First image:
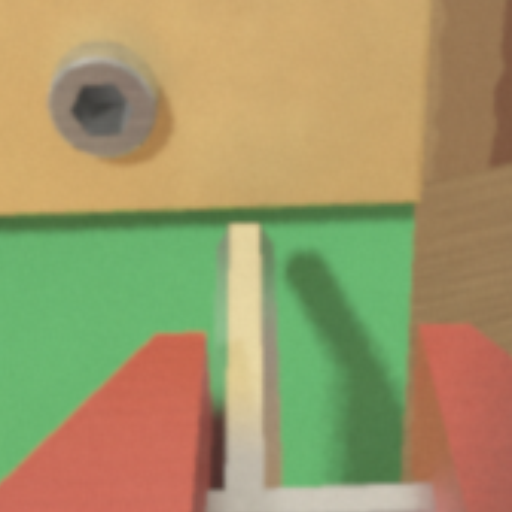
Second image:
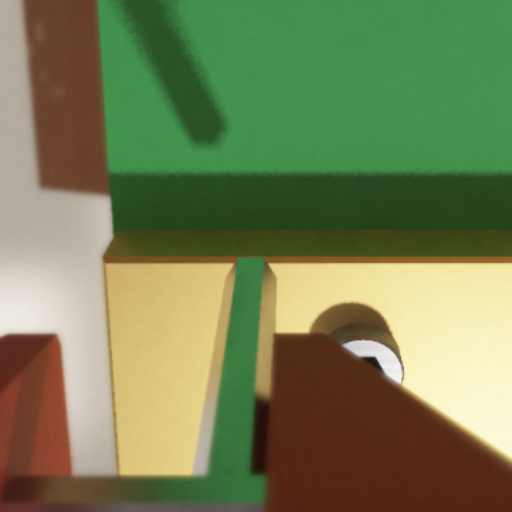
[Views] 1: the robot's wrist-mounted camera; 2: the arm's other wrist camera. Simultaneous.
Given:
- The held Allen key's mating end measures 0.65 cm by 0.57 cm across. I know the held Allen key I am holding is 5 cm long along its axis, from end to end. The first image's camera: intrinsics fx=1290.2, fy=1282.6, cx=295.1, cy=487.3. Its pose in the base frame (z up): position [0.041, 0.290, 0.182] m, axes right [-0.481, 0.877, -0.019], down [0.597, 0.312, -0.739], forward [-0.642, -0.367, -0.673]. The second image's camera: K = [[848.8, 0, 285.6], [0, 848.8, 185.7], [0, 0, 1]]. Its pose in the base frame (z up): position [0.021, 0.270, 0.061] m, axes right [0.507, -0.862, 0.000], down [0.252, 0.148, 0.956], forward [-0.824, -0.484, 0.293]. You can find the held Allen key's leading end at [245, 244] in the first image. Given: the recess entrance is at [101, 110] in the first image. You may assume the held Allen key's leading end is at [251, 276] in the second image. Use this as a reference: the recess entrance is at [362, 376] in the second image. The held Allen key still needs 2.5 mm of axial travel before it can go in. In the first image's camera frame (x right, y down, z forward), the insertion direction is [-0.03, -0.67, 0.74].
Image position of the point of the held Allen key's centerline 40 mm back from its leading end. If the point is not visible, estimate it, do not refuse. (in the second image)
[232, 469]
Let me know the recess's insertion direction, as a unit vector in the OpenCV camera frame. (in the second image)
[0.00, -0.29, 0.96]
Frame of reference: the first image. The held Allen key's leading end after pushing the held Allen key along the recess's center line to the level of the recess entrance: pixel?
[245, 232]
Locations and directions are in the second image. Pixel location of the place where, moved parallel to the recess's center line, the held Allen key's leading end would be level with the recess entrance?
[252, 269]
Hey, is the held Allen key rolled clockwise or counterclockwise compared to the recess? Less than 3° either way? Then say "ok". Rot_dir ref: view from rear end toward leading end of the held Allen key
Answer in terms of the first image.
ok
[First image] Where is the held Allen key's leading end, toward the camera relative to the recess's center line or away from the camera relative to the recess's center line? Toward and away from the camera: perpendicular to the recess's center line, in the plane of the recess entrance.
Away
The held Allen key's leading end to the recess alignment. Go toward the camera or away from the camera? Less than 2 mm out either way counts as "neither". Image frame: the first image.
Toward
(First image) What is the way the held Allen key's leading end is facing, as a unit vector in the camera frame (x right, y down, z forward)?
[-0.03, -0.67, 0.74]
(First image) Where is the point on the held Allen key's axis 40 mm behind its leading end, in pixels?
[246, 477]
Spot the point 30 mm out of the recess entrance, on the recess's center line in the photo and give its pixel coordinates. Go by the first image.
[74, 261]
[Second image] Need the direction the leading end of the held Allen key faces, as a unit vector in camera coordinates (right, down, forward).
[0.00, -0.29, 0.96]
